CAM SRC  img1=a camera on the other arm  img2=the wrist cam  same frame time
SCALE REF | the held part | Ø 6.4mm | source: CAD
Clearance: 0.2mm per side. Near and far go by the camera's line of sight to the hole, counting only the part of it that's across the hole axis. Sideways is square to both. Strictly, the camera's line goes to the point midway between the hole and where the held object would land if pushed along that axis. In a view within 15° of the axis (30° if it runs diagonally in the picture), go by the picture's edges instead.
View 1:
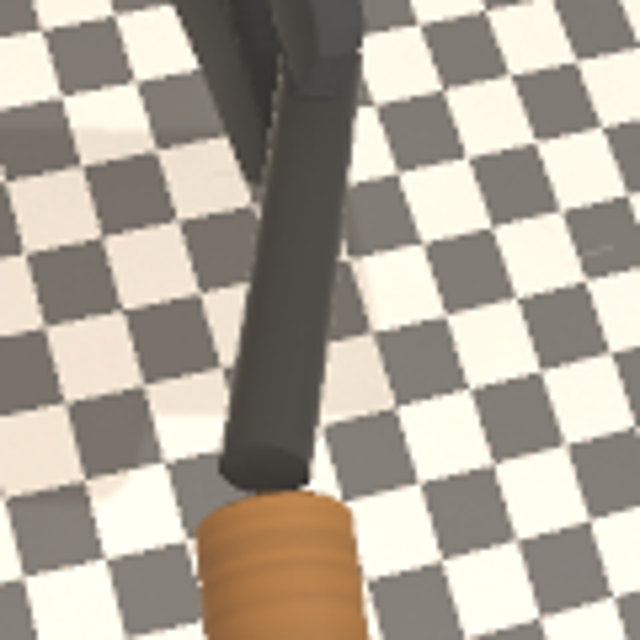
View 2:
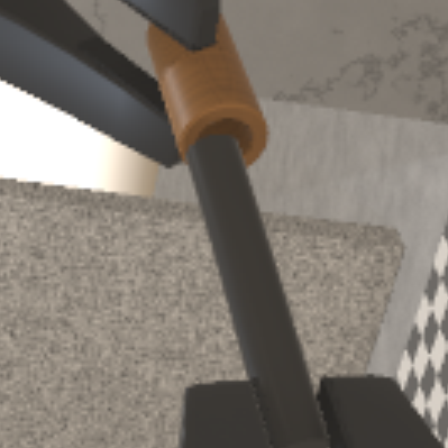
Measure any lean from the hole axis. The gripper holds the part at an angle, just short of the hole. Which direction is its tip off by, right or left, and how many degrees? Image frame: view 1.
Left, 14 degrees

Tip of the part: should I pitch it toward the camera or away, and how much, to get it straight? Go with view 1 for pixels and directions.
Away, 10°

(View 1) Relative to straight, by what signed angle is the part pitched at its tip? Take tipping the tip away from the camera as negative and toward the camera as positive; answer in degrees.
+10°

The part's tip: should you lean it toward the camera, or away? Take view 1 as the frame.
away

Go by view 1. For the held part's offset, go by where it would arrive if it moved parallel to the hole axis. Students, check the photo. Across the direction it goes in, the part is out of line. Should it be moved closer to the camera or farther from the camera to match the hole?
Farther
